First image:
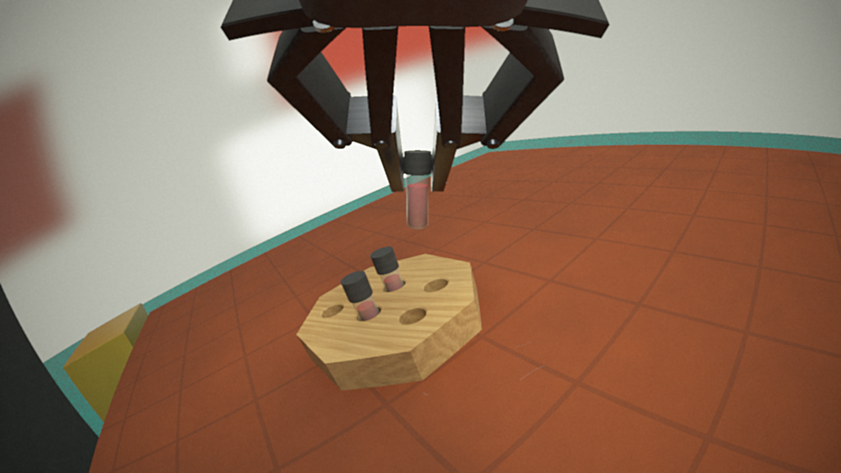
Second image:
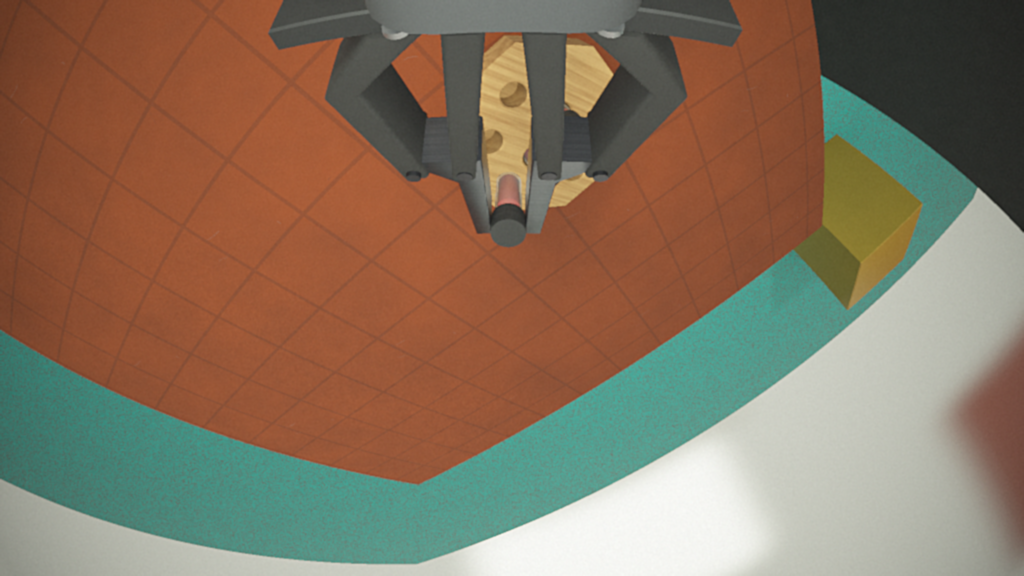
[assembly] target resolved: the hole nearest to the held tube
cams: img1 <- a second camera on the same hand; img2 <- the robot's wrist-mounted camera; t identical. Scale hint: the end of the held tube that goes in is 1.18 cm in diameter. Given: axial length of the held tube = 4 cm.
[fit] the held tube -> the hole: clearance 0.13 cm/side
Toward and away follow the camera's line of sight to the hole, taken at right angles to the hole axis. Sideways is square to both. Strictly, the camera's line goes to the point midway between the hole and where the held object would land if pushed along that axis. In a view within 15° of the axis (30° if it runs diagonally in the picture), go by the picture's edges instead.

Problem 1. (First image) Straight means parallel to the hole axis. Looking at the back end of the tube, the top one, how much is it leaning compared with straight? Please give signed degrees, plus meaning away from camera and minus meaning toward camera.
-3°
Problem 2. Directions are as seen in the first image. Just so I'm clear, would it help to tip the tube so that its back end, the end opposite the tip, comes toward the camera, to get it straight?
No
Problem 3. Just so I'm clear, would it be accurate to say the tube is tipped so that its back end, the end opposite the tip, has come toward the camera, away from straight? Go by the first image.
Yes
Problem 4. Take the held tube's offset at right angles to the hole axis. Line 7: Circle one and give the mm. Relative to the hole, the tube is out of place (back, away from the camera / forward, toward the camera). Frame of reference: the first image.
Back, away from the camera, 4.4 mm
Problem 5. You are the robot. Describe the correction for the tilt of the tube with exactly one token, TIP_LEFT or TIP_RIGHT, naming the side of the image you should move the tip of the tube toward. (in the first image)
TIP_RIGHT
